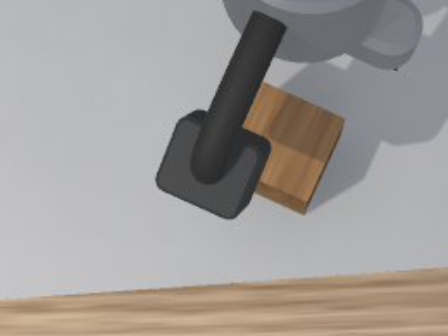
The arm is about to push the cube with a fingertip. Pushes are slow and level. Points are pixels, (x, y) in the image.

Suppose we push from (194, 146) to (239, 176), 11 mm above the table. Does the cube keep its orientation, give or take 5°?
No.
